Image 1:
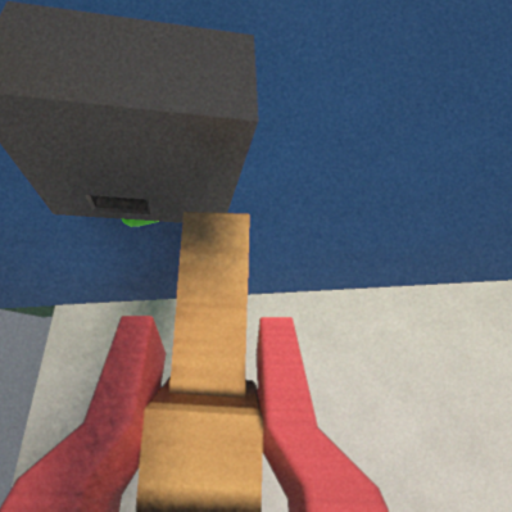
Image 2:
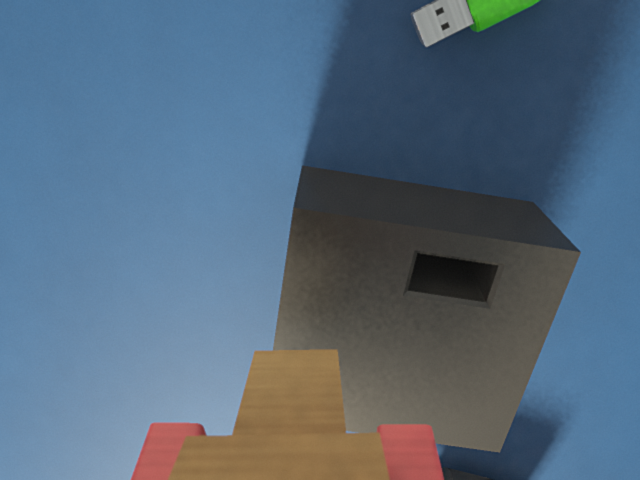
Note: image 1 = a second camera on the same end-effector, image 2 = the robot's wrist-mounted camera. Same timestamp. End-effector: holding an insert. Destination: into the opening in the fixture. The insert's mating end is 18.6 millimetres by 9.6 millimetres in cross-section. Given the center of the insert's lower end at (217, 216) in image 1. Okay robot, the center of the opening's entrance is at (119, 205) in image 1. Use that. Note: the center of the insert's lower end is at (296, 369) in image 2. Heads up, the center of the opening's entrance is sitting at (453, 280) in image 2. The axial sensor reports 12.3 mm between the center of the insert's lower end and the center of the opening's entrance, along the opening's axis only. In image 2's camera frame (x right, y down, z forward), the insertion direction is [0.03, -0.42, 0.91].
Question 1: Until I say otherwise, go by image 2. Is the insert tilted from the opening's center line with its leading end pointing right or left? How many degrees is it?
4 degrees left

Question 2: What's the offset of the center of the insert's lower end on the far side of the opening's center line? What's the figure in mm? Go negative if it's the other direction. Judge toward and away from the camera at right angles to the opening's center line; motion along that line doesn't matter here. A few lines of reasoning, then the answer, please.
Image 2: leading end at (296, 369), opening at (453, 280)
Image 1: leading end at (217, 216), opening at (119, 205)
Let g be the gap along the axis, d the offset away from image 2's camera, and s the offset to the right in image 2
s ≈ -38.1 mm
In image 2 it looks 6.5 mm out along the axis: 0.52 g + 0.82 d + 0.24 s = 6.5
In image 1 it looks -1.4 mm out along the axis: 0.9 g - 0.38 d + 0.21 s = -1.4
Solving: g = 12.1 mm, d = 11.4 mm
=> 11.4

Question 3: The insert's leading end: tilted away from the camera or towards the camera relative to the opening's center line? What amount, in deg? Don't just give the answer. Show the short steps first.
If it were straight, the insert would be seen about 39° from end-on
It's seen about 26° from end-on
Its rear end leans 39 - 26 = 13° towards the camera, so its leading end points away from the camera
=> 13 degrees away

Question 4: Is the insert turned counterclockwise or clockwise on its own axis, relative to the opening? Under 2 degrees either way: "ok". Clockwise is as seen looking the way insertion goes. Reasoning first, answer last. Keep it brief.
Across its leading end, its midline runs from (255, 369) to (337, 368)
Matched to the opening, that would run from (255, 363) to (337, 374)
So it's rolled about 10° counterclockwise
=> counterclockwise
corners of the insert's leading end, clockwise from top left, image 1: (183, 211), (249, 213), (248, 220), (188, 218)
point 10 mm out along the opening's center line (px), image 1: (115, 230)
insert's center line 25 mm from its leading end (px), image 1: (212, 304)
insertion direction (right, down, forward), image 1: [0.01, -0.89, 0.47]
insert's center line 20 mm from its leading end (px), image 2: (293, 415)
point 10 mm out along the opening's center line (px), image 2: (462, 302)
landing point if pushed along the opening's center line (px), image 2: (300, 337)
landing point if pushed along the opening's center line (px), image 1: (218, 180)
